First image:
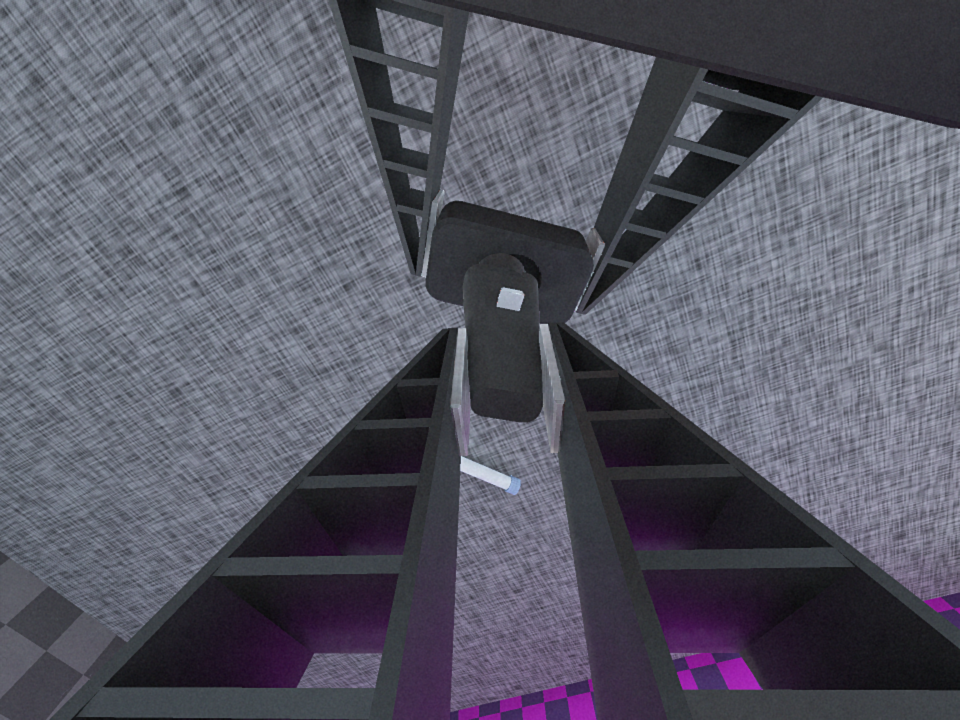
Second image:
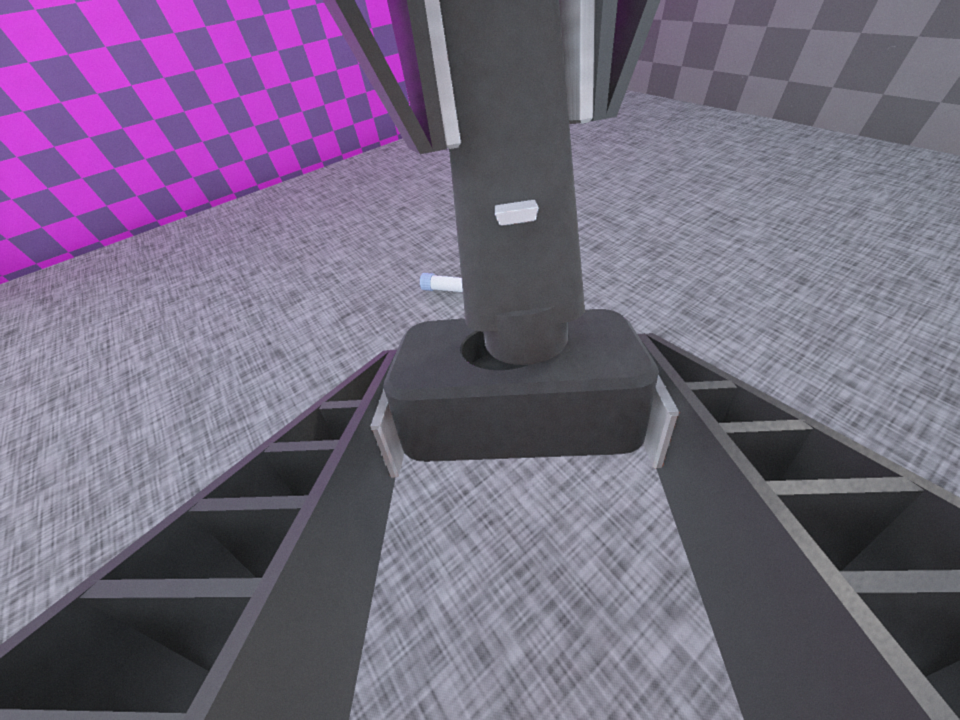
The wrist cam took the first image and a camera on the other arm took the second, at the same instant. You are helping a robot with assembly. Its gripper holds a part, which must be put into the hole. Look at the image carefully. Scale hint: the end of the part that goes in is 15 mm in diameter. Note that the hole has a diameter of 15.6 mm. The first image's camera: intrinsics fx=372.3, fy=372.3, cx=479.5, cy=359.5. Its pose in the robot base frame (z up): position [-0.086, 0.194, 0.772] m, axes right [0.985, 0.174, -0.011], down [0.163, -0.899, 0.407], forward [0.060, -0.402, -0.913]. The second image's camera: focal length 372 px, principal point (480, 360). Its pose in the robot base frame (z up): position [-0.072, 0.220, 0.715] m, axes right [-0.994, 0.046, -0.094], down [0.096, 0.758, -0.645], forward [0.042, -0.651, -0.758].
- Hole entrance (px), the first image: (513, 280)
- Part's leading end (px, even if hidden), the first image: (499, 276)
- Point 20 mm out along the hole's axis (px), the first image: (514, 318)
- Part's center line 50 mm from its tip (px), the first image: (506, 402)
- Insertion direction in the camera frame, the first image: [0.06, -0.63, 0.77]
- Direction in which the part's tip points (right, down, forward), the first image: [0.01, -0.64, 0.77]
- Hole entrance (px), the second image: (503, 344)
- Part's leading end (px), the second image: (526, 342)
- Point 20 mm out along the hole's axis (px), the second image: (495, 235)
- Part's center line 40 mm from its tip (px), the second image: (501, 68)
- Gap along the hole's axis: 0.5 mm
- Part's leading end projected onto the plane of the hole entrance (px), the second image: (526, 344)
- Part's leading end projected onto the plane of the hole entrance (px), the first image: (499, 276)
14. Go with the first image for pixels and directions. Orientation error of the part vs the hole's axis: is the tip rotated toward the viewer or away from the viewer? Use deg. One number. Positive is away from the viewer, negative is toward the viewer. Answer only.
0
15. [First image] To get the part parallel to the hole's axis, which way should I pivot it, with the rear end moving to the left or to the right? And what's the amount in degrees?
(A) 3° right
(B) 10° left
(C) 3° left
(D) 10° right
C
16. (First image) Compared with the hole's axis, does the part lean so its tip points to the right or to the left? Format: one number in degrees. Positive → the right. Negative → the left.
-3
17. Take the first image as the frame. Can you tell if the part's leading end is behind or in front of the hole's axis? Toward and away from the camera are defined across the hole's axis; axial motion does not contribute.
In front
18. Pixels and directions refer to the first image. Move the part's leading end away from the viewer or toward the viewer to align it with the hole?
Away
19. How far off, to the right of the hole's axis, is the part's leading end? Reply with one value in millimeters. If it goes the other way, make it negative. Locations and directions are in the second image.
4.3
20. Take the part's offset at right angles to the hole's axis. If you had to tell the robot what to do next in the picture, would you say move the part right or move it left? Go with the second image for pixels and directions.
I'd say move it left.
